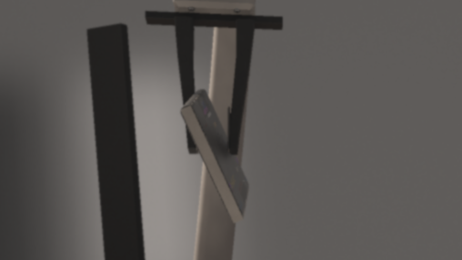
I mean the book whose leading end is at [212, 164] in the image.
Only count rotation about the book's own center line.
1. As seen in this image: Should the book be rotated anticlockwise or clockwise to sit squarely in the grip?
clockwise
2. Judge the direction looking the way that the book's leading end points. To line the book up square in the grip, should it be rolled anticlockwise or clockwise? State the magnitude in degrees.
anticlockwise, 24 degrees
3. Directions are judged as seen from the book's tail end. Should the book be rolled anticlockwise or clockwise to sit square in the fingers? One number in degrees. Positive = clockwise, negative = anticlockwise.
-24
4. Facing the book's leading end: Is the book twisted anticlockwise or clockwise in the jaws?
anticlockwise
